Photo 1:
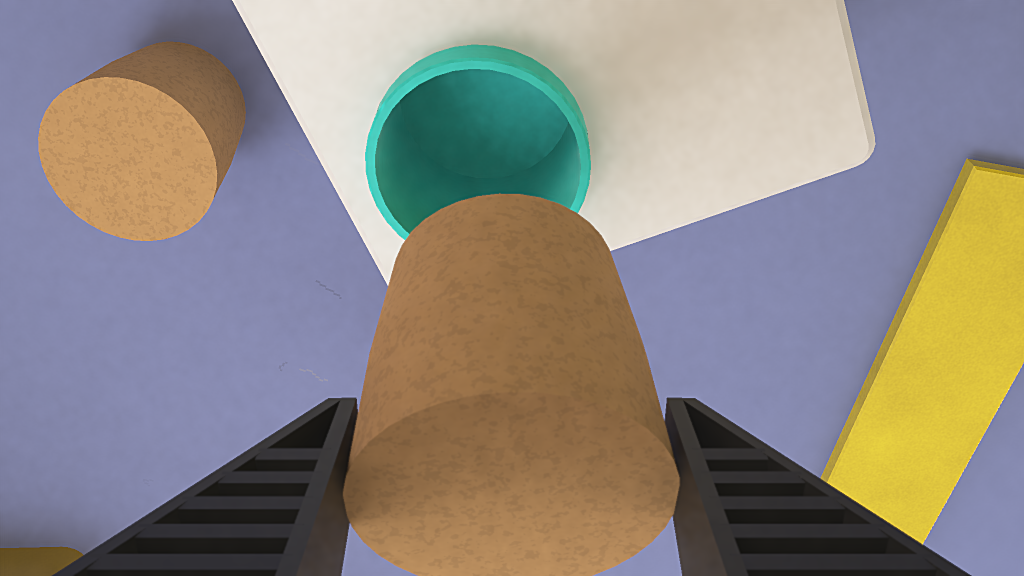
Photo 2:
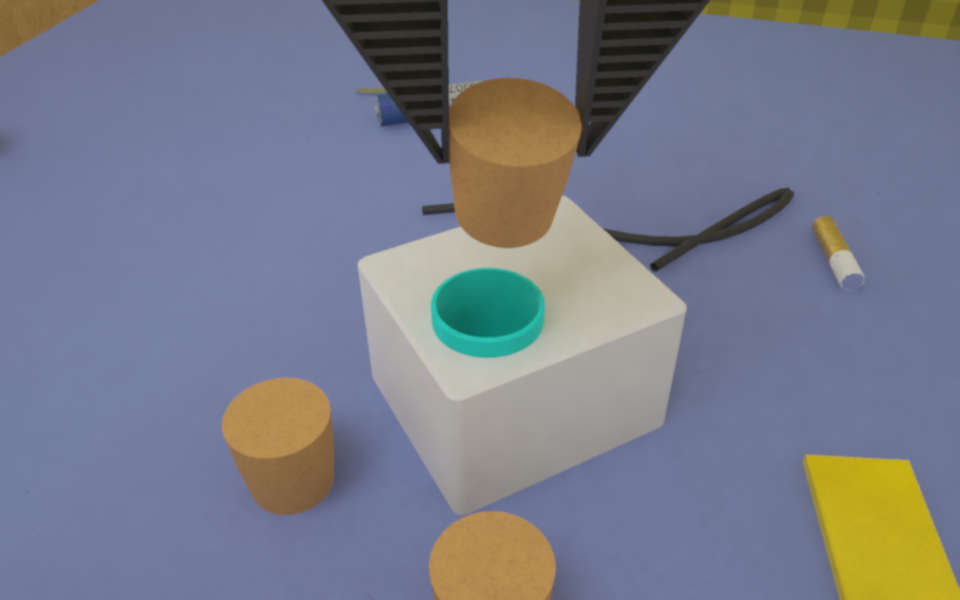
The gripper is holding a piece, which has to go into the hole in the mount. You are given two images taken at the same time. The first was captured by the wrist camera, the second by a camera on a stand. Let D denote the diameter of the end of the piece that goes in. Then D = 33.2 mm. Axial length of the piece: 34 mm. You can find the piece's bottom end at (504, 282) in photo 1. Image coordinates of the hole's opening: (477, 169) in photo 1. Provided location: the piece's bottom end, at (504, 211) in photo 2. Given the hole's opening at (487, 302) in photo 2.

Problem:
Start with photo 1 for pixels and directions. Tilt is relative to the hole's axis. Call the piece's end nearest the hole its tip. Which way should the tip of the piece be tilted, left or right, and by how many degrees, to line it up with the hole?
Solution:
Right, 4 degrees
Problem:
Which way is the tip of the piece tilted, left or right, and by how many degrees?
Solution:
Left, 4 degrees
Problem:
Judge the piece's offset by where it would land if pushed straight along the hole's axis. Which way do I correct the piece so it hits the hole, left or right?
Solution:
left
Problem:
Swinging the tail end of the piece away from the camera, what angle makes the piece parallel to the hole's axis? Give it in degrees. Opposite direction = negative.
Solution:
-12
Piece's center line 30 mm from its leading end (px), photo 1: (510, 468)
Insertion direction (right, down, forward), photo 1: [0.02, -0.51, 0.86]
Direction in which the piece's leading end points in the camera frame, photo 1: [-0.03, -0.68, 0.73]
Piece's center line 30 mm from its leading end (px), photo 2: (513, 132)
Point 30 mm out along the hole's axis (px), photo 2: (487, 225)
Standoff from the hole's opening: 35 mm
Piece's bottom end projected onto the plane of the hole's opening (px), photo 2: (503, 302)
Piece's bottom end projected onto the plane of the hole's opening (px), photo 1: (508, 173)
